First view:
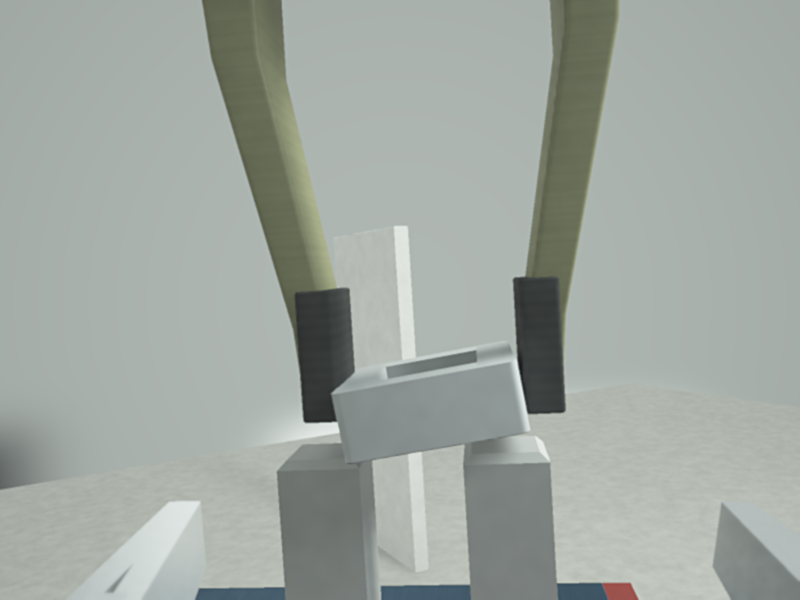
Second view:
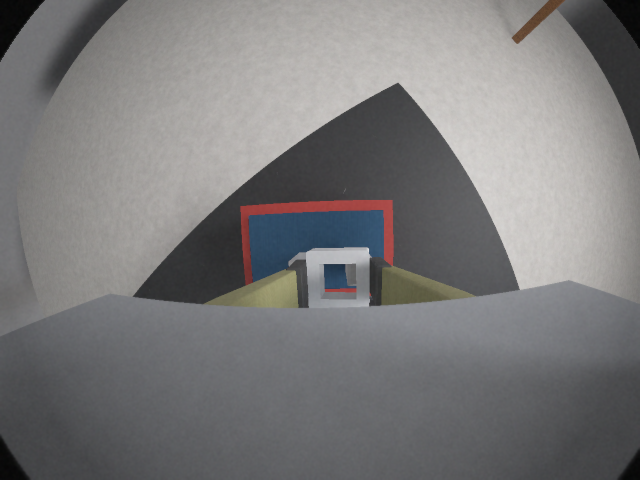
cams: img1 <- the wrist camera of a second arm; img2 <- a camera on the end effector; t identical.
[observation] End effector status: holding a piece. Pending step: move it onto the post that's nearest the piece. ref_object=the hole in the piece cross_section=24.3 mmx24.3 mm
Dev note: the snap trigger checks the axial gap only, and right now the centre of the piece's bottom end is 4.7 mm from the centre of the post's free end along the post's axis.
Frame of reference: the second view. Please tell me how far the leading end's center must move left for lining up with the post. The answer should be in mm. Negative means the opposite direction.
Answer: -15.3

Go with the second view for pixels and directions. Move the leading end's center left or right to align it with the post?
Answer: Right

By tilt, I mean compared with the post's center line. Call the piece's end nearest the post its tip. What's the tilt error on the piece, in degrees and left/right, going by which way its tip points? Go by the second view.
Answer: 7.8° right

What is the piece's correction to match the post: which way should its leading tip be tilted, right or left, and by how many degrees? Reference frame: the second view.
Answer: Left, 7.8 degrees

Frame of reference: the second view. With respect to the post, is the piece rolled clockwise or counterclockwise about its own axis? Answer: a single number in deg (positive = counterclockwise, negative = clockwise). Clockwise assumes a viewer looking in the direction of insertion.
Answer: +0.4

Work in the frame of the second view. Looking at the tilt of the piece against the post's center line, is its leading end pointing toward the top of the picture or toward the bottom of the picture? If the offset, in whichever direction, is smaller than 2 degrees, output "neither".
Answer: neither

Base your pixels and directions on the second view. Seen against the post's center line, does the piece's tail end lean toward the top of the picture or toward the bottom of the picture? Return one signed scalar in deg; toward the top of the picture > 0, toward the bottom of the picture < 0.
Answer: -0.6
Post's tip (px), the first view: (504, 444)
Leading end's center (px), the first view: (440, 428)
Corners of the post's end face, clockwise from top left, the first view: (471, 438), (534, 435), (540, 451), (471, 454)
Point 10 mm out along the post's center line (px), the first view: (501, 403)
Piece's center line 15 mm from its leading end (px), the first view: (428, 368)
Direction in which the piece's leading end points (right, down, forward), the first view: [0.20, 0.98, 0.03]
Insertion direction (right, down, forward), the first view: [0.06, 1.00, 0.04]
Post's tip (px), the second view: (361, 273)
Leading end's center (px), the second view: (340, 276)
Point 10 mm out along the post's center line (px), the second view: (362, 276)
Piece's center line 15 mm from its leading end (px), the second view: (337, 281)
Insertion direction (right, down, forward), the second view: [0.06, -0.11, 0.99]
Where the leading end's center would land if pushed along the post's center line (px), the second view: (340, 274)
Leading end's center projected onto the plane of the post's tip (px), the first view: (441, 447)

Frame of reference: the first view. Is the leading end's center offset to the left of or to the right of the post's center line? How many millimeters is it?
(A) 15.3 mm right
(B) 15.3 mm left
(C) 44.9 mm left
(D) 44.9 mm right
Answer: B
